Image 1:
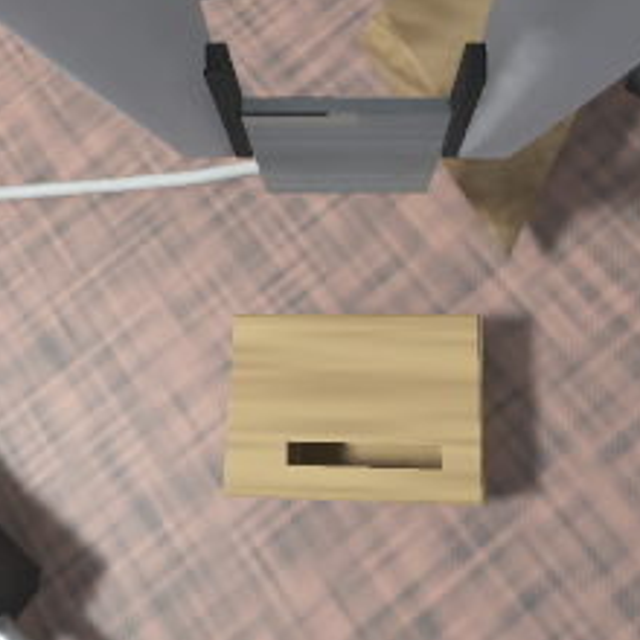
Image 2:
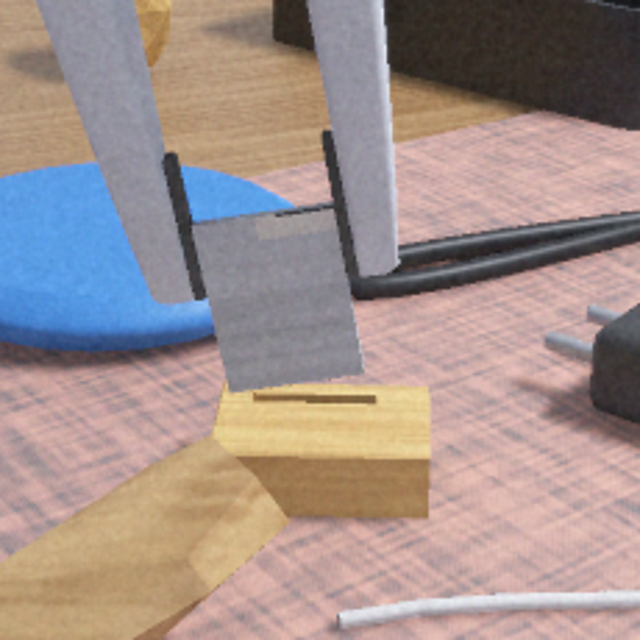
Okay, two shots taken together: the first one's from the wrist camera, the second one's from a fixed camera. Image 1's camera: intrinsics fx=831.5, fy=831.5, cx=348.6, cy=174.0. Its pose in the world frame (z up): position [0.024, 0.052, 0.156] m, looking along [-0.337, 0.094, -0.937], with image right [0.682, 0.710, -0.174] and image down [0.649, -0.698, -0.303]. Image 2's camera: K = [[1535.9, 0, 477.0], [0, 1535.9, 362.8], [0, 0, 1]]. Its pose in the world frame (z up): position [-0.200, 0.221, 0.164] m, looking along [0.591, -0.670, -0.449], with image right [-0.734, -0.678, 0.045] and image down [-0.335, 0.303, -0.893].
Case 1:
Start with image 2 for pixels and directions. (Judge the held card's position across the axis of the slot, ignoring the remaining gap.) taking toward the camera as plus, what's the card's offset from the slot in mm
+38 mm

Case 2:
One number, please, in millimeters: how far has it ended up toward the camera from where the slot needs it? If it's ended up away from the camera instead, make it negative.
+38 mm

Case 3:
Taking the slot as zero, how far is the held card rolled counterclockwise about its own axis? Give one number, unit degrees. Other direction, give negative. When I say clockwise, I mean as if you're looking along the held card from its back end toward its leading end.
1

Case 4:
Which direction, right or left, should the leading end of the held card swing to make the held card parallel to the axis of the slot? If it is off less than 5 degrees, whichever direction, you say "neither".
left

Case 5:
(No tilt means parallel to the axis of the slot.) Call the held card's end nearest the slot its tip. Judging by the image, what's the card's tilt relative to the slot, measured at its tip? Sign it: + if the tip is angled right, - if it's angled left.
10°
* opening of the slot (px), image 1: x=362, y=455
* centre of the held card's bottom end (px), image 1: x=347, y=187
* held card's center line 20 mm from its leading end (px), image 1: x=346, y=141
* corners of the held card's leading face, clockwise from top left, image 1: x=267, y=180, x=426, y=180, x=427, y=193, x=267, y=193
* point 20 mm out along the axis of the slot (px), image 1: x=340, y=457
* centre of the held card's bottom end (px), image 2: x=297, y=381
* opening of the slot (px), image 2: x=314, y=398
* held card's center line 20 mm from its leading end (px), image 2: x=276, y=278
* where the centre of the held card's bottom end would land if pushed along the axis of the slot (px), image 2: x=298, y=497
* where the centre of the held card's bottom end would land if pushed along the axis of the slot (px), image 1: x=370, y=226
